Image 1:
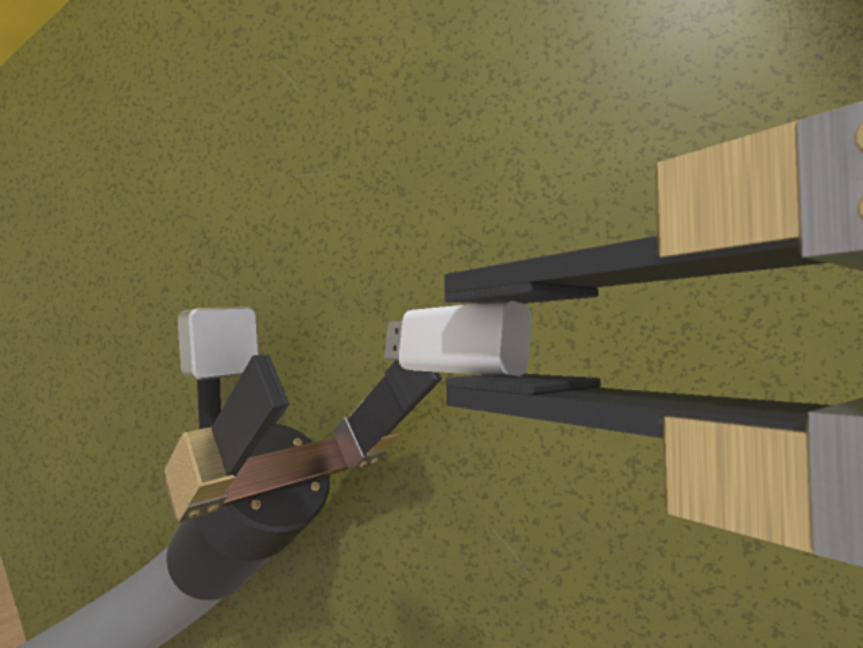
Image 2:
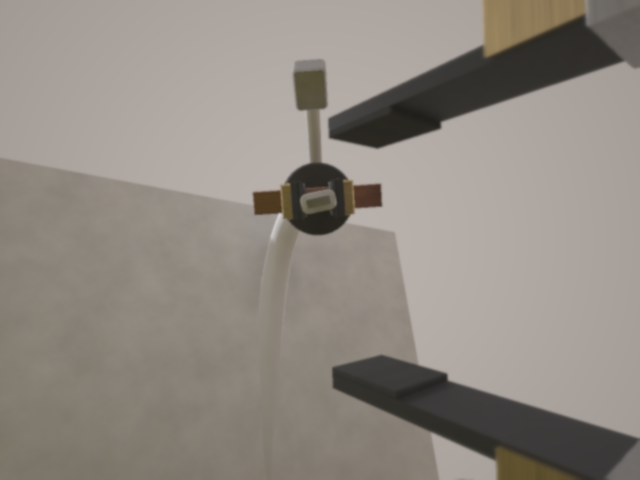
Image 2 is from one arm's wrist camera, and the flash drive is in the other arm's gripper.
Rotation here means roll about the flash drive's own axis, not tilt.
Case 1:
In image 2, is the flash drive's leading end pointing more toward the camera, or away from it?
Toward
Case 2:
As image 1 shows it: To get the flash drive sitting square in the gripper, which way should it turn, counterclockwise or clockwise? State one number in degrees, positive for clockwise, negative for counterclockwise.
-9
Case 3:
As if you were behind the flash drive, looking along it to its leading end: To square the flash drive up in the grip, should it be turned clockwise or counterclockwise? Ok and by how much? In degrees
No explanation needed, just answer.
9 degrees counterclockwise
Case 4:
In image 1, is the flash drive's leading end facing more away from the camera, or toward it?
Away
